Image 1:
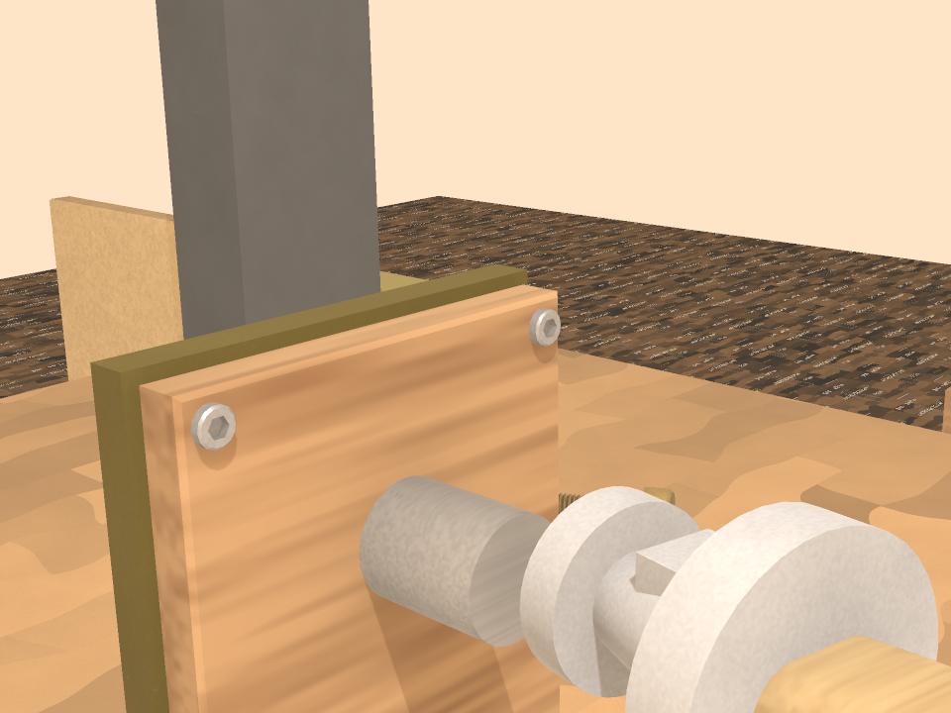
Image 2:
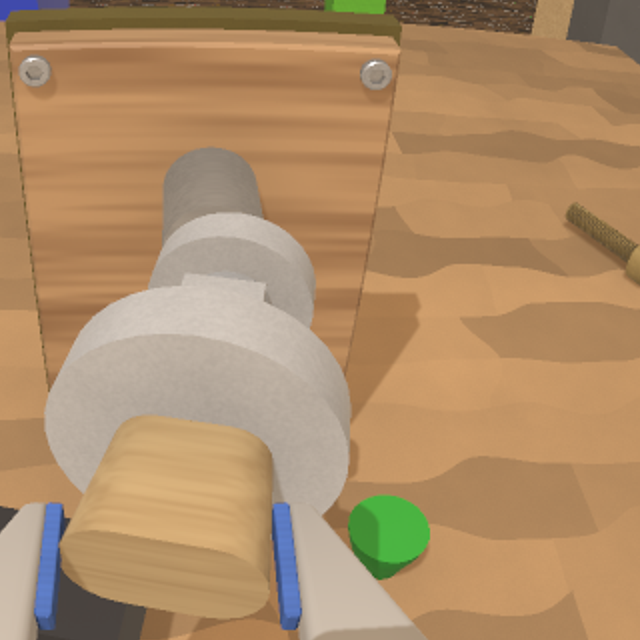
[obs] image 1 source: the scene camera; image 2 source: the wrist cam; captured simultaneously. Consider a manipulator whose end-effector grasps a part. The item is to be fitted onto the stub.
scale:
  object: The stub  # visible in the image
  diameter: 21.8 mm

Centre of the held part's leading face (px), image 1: [599, 581]
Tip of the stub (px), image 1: [516, 580]
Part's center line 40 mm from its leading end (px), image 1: [794, 686]
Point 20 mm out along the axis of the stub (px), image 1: [615, 618]
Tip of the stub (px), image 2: [215, 251]
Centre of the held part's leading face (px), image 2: [235, 280]
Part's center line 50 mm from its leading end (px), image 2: [185, 483]
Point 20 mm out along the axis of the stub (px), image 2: [220, 312]
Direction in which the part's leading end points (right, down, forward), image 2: [0.21, -0.64, 0.74]
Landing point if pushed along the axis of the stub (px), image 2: [231, 238]
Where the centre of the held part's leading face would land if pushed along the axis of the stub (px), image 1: [529, 555]

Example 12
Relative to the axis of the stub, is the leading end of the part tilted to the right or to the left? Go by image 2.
Right

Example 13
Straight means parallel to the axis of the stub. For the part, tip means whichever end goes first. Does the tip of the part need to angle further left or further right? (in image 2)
Further left

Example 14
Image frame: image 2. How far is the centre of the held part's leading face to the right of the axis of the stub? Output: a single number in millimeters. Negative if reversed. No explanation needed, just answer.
+3.4

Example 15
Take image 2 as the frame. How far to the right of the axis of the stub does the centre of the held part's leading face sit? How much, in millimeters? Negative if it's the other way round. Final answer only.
+3.4

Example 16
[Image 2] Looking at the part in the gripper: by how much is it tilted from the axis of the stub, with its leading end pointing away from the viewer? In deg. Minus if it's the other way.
+2

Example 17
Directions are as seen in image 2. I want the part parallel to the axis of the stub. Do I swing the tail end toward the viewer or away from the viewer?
Away

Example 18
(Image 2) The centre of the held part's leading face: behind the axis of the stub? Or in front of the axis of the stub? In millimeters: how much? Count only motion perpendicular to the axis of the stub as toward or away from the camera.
In front, 2.7 mm

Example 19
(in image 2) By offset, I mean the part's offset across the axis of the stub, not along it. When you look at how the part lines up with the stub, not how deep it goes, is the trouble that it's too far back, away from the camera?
No

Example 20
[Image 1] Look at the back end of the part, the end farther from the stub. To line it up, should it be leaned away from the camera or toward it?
Away

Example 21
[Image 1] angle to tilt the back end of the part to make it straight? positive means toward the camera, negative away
-10°

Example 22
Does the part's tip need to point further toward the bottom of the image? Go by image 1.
Yes

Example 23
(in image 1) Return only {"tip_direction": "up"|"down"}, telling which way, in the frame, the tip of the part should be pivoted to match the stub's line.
{"tip_direction": "down"}

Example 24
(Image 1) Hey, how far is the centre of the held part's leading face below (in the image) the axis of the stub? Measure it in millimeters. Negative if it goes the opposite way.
-4.3

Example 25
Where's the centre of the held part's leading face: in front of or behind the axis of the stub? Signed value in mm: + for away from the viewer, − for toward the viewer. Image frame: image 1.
+1.0

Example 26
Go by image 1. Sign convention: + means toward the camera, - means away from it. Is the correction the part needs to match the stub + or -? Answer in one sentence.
The correction is +.
